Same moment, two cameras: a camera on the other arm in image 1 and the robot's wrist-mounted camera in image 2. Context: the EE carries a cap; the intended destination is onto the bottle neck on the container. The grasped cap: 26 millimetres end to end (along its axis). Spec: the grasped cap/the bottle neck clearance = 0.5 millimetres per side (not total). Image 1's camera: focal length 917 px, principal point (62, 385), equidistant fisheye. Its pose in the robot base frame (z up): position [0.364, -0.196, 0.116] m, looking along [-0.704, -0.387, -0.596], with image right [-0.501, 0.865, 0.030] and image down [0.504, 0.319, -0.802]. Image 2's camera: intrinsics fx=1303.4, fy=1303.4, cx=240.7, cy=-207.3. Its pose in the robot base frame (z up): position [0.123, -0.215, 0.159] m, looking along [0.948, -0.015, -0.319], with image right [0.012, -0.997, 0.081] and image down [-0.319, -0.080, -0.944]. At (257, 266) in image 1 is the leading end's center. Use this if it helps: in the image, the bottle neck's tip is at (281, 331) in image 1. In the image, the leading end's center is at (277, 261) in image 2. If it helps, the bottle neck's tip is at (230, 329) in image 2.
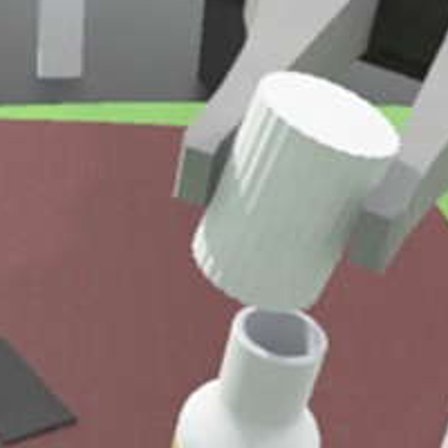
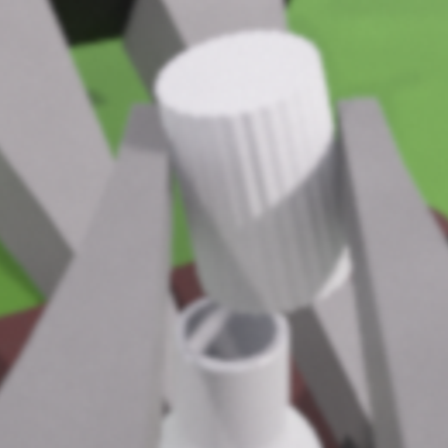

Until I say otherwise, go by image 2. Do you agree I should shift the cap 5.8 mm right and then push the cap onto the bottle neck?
Not yet. That move goes the wrong way. Tilt the cap's tail end 10.0° right, pivoting on its leading end. Shift the cap 5.8 mm left. Then push it straight on.
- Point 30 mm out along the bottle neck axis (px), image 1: (333, 147)
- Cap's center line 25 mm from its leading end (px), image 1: (328, 117)
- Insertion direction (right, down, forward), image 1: [-0.09, 0.74, 0.66]
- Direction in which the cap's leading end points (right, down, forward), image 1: [-0.24, 0.67, 0.71]
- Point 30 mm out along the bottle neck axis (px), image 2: (226, 108)
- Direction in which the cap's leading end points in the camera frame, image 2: [0.19, 0.94, 0.27]
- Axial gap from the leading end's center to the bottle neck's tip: 9.2 mm
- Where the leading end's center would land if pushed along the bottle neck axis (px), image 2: (278, 326)
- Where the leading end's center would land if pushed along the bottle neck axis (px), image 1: (243, 318)
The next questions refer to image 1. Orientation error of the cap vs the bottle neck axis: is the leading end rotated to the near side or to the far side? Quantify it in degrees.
Far side, 1.7°
